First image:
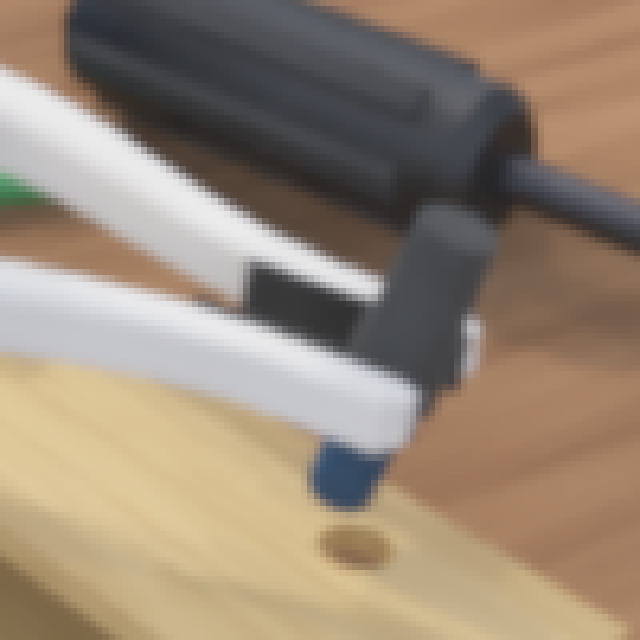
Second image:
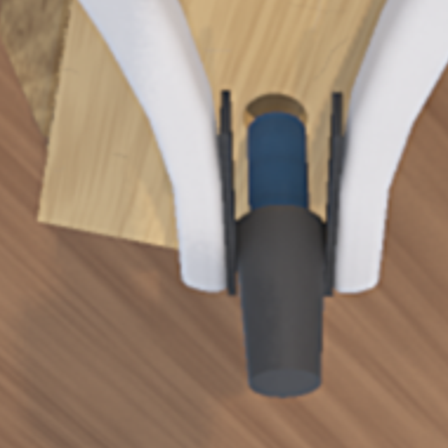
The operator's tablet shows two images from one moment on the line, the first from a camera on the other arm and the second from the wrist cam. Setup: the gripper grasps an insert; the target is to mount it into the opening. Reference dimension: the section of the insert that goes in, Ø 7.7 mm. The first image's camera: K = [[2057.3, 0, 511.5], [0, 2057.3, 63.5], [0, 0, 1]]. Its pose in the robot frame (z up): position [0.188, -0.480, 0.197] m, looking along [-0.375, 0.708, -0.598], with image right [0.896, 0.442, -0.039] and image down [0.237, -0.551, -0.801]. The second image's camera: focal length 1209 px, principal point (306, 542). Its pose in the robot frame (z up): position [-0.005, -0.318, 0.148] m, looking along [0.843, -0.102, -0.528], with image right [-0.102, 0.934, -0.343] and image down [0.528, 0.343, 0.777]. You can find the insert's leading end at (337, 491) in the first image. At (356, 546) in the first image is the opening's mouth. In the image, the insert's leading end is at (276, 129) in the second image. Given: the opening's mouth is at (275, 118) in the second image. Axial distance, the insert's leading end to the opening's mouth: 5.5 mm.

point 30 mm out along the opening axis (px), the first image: (404, 303)
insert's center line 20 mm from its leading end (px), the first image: (406, 344)
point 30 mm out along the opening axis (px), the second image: (273, 299)
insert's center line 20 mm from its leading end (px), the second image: (281, 271)
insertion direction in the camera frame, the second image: [-0.01, -0.89, 0.46]
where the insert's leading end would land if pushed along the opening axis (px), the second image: (276, 98)
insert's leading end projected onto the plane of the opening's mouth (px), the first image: (329, 534)
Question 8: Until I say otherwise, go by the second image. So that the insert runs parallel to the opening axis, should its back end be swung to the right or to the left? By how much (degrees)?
2° left
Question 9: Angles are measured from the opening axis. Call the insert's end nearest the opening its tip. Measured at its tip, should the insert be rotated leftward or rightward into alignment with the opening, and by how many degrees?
Rightward, 2°
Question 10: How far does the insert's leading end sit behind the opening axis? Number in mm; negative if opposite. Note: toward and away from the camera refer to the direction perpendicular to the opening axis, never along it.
-3.4
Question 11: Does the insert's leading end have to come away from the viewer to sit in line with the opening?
yes
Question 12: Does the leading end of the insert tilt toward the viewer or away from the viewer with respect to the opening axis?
toward
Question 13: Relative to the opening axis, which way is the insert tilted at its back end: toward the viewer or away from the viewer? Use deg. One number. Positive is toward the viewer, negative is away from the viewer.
-12
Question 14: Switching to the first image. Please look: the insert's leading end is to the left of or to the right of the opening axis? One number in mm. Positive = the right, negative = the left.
-3.2
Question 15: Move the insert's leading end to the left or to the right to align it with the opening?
right
